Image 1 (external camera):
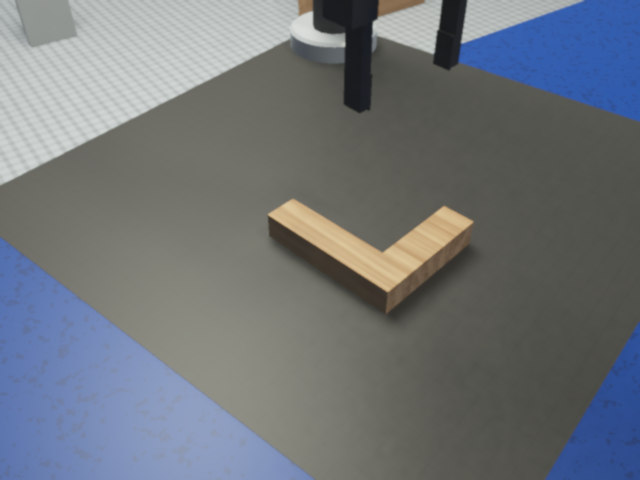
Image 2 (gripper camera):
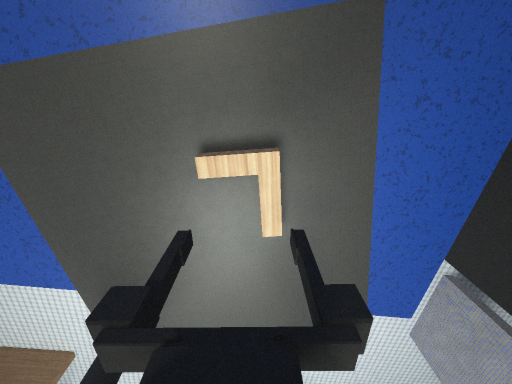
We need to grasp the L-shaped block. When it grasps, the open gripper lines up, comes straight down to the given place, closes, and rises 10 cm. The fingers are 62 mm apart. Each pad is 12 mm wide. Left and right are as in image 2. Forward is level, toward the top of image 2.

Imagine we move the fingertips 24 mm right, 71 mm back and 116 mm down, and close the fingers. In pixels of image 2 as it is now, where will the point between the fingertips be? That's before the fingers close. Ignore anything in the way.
(267, 231)

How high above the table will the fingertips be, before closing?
13 mm

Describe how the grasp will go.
It's held firmly, and lifts cleanly.
